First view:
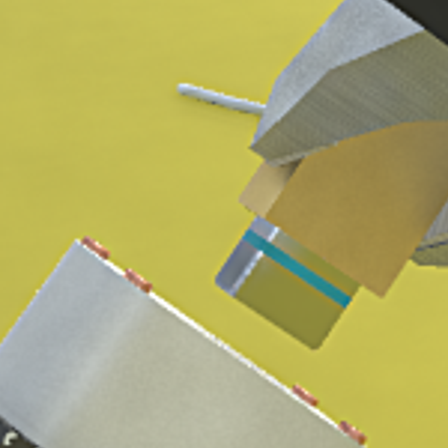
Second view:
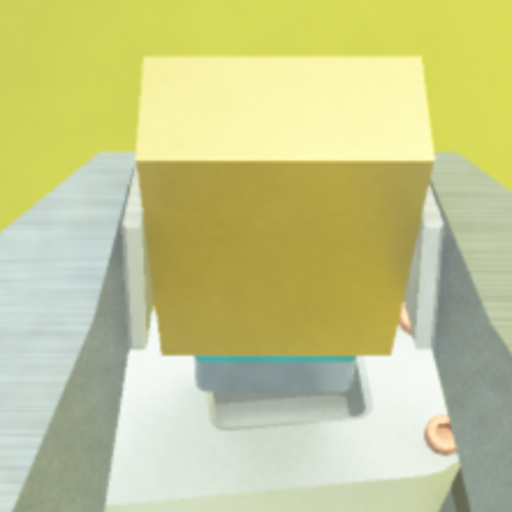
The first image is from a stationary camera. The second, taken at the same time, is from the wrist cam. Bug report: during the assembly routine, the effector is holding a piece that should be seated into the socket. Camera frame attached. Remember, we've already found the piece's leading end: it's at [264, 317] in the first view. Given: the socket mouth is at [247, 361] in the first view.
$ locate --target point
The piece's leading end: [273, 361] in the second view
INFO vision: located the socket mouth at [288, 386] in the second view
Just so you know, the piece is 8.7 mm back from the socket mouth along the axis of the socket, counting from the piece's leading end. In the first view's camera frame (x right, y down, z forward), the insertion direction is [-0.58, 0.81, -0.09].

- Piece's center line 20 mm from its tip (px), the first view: [323, 228]
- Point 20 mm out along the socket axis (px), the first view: [308, 275]
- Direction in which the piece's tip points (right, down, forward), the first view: [-0.56, 0.83, -0.07]
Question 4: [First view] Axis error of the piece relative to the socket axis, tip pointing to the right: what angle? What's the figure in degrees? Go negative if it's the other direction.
+2
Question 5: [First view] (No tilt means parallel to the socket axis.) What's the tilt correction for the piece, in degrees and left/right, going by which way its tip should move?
2° left
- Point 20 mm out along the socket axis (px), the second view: [298, 319]
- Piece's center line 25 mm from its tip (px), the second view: [277, 268]
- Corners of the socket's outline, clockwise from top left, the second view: [210, 360], [356, 348], [368, 412], [216, 425]
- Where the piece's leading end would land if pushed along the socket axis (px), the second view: [270, 389]
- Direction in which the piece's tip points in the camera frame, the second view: [0.00, 0.60, 0.80]
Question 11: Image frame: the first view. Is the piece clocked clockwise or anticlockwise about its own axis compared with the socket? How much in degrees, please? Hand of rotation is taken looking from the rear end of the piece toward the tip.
6° clockwise
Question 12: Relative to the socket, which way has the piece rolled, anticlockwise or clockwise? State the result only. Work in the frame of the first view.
Clockwise
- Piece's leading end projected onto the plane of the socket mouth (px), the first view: [237, 355]
